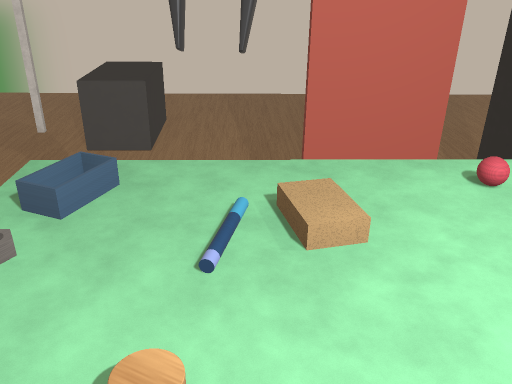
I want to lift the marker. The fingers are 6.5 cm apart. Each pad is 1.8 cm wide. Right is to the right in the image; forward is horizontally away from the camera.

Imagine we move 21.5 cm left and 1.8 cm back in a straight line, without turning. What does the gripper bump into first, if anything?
Nothing
